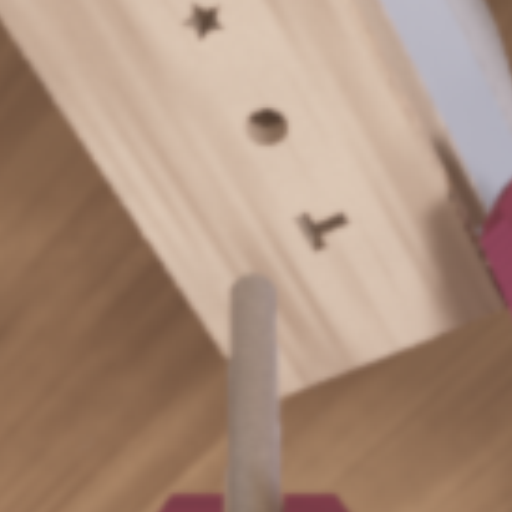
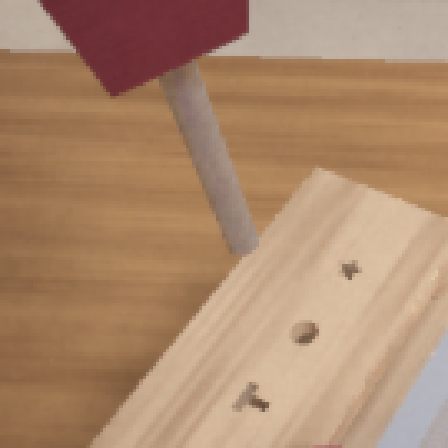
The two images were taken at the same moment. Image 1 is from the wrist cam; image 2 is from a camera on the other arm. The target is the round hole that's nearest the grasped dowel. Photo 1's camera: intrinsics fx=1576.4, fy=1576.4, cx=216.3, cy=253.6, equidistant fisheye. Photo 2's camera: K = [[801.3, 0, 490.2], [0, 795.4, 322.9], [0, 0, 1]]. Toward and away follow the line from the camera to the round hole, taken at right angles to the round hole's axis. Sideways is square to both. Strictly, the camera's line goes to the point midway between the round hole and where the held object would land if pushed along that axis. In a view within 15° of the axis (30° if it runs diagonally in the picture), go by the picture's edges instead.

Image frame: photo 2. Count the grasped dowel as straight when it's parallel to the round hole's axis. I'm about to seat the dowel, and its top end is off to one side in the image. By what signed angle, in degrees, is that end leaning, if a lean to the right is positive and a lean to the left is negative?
1.9°
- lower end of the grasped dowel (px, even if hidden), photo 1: (253, 289)
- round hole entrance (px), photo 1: (266, 127)
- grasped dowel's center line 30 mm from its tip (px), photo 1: (253, 484)
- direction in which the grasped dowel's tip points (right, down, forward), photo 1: [0.02, -0.55, 0.84]
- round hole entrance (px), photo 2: (304, 332)
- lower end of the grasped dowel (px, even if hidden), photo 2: (244, 246)
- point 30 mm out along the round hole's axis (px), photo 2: (263, 231)
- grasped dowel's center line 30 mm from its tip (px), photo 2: (185, 93)
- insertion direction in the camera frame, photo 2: [0.00, 0.52, 0.86]
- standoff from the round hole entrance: 27.0 mm
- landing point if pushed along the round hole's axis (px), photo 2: (283, 335)
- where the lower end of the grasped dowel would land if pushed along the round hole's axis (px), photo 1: (252, 151)
